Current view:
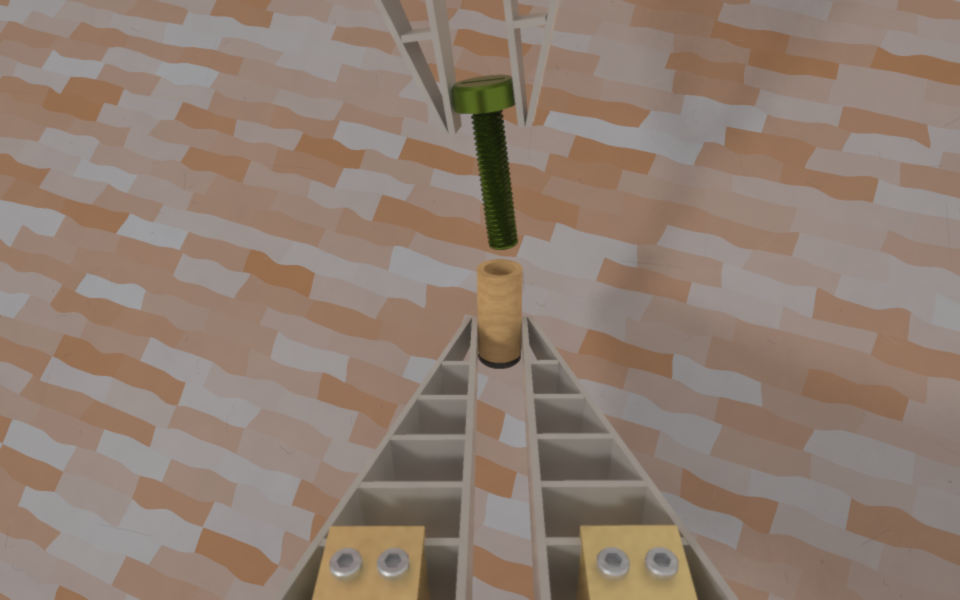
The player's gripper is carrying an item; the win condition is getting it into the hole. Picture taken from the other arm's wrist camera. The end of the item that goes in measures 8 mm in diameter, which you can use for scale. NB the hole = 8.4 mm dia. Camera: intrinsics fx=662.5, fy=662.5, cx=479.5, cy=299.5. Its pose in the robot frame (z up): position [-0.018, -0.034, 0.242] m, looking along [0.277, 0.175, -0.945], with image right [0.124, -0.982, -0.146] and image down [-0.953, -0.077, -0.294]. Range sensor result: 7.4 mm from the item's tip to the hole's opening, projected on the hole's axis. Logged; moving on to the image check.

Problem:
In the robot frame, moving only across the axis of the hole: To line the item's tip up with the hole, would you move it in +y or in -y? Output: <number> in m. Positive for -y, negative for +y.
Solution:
-0.001

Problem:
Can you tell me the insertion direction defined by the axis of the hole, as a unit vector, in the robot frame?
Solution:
[-0.71, 0.00, -0.70]

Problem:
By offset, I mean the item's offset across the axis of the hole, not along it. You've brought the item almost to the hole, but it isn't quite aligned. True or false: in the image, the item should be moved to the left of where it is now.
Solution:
True

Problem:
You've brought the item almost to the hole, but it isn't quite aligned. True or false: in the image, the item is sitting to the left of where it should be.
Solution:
False

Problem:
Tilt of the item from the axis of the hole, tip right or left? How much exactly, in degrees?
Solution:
right, 7°

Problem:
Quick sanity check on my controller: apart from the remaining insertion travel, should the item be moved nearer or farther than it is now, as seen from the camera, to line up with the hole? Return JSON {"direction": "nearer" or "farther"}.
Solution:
{"direction": "farther"}

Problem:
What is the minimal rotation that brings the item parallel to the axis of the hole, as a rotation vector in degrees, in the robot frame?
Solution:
[5, 1, -5]

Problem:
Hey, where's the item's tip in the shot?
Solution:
[503, 244]

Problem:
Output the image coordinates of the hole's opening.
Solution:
[499, 268]

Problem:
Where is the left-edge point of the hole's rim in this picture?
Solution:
[483, 268]

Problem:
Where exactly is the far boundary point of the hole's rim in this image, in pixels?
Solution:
[499, 261]

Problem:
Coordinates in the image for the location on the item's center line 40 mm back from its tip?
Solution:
[483, 86]

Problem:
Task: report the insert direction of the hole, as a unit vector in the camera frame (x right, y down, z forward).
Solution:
[0.01, 0.88, 0.47]

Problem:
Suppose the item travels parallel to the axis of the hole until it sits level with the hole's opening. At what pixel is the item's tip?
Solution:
[503, 270]

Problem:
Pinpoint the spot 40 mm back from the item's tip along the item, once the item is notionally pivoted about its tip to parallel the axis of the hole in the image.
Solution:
[503, 84]
